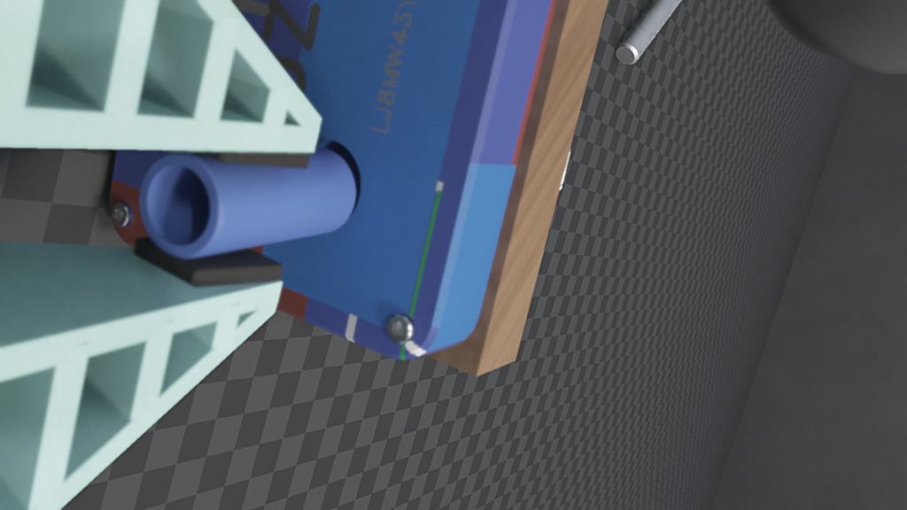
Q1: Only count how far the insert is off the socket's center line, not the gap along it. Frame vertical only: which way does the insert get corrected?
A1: Toward the top
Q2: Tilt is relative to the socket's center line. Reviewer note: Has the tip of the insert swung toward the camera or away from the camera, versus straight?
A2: The tip has swung 5° away from the camera.
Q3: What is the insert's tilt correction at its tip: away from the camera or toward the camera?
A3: The tip needs 5° toward the camera.
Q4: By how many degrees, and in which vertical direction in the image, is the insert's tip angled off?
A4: 3° up
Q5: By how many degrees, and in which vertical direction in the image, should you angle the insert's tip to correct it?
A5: 3° down
